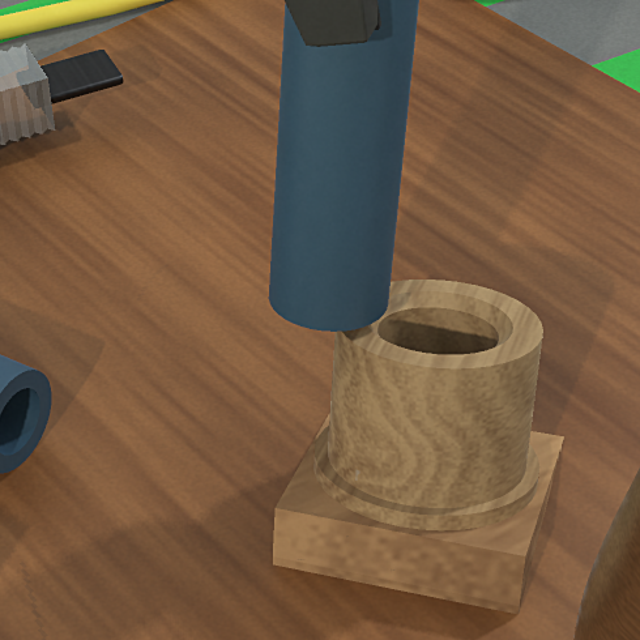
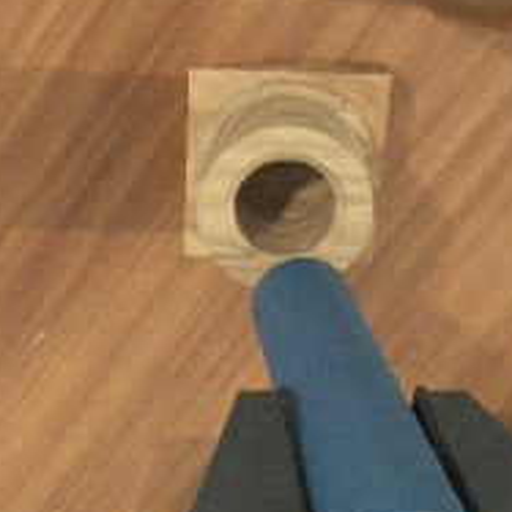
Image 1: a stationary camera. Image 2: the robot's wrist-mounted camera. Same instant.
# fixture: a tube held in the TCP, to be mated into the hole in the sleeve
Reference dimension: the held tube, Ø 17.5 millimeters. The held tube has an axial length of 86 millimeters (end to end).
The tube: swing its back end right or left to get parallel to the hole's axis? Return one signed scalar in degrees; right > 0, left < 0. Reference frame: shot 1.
-1

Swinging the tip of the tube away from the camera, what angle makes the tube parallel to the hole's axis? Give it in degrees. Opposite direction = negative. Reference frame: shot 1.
-7

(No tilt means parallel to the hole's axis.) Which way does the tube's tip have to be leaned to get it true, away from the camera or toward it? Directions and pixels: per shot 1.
Toward

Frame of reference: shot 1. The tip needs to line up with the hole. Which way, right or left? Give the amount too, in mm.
right, 16.3 mm

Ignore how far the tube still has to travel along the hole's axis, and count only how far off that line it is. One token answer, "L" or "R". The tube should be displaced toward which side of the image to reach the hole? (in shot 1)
R
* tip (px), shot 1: [328, 298]
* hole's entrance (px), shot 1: [439, 321]
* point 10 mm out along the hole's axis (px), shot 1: [445, 258]
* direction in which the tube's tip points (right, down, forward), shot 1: [-0.01, 0.81, 0.58]
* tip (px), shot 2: [300, 304]
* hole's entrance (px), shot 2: [284, 212]
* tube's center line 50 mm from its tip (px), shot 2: [352, 434]
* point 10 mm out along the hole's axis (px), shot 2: [285, 232]
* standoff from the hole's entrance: 2.7 mm
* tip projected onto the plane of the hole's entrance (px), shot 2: [300, 298]
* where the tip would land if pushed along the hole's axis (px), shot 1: [327, 315]

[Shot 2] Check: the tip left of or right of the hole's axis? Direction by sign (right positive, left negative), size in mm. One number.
2.1

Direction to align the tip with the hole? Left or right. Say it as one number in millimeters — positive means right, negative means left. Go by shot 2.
-2.1

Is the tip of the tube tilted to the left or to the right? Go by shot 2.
The tip is tilted to the left.
